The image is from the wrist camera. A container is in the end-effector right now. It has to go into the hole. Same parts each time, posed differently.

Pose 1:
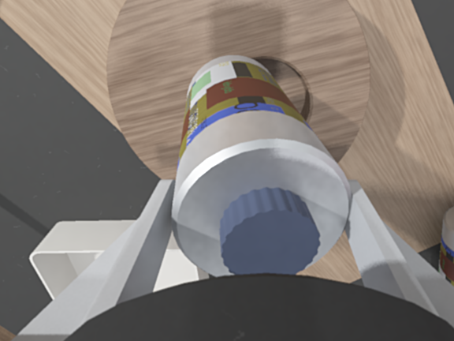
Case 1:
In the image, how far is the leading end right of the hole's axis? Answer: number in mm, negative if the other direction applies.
-23

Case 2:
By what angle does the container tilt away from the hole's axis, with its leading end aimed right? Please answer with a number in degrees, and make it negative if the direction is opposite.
-8

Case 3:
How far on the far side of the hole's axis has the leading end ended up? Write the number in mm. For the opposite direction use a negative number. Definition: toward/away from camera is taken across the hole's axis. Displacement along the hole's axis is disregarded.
-11

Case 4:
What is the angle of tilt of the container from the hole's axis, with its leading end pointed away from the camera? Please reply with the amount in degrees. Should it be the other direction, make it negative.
0
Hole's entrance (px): [264, 108]
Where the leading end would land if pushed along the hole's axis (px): [235, 92]

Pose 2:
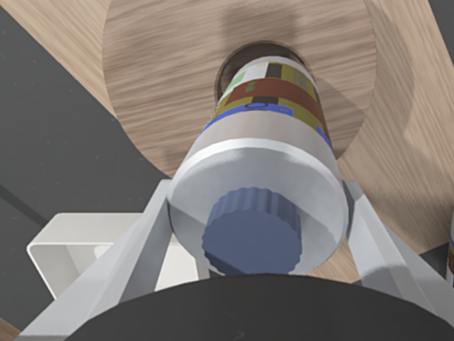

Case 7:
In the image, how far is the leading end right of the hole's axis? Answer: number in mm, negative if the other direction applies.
5

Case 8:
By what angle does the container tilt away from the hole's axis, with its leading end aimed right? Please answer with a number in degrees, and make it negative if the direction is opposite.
4

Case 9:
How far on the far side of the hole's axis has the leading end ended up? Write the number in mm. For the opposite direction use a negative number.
0
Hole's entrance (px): [264, 95]
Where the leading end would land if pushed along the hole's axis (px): [271, 95]

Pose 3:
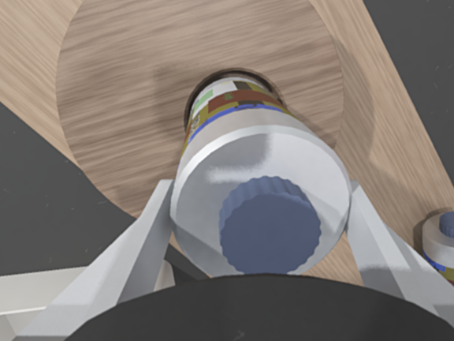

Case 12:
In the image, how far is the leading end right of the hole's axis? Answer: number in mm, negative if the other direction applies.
-2

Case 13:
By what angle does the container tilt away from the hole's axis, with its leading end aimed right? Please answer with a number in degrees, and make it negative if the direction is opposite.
0

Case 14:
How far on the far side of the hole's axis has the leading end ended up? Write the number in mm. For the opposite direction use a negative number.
-1

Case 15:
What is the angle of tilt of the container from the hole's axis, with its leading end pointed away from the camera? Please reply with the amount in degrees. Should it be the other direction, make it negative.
0
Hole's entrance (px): [237, 123]
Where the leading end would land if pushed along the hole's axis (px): [234, 122]

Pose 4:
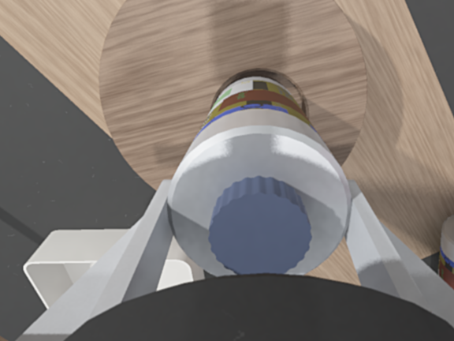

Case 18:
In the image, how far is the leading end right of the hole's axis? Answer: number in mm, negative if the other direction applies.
-3

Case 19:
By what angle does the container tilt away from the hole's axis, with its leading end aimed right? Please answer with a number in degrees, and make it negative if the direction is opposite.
0

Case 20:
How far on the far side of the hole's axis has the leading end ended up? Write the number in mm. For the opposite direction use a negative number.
-4

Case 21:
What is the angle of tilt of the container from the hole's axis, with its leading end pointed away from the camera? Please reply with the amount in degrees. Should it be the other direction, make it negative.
7
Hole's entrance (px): [259, 119]
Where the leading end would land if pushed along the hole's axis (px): [255, 115]

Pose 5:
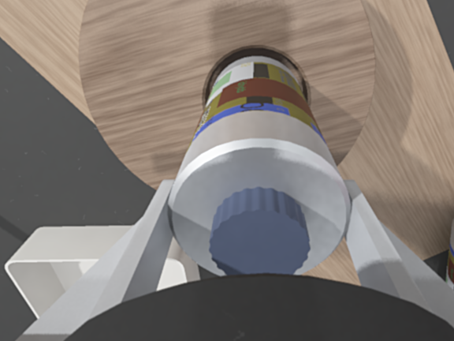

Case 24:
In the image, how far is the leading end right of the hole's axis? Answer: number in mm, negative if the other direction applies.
0

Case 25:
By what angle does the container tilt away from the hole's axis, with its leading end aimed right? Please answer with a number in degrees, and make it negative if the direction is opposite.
0

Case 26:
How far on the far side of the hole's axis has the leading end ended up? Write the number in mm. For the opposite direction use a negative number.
0

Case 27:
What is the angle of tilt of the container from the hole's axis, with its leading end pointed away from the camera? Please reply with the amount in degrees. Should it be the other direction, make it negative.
0
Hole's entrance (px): [256, 103]
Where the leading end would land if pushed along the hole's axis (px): [256, 103]

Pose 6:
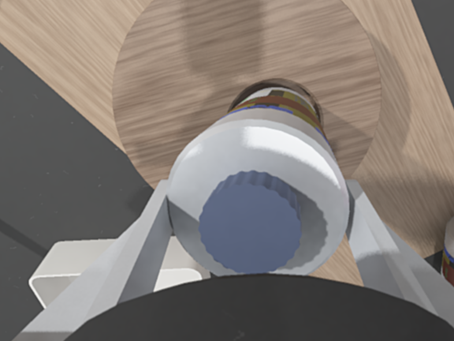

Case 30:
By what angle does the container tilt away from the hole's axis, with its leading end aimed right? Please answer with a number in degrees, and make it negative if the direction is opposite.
6

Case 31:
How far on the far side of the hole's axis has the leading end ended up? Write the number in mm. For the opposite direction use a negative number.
-3

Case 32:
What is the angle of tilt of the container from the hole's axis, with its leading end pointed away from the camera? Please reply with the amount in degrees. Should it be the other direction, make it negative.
14
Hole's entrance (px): [274, 128]
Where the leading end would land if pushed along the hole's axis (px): [273, 125]

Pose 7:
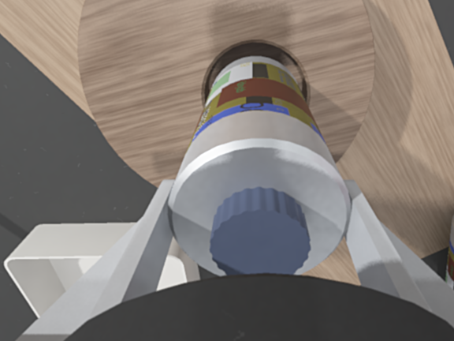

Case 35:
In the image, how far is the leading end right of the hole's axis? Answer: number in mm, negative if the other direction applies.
0

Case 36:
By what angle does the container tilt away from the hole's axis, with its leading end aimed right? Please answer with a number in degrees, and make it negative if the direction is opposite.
0

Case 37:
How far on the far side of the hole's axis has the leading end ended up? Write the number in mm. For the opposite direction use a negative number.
3

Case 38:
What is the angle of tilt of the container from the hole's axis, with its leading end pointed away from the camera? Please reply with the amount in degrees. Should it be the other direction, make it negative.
0
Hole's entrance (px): [255, 99]
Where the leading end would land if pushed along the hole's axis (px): [255, 103]
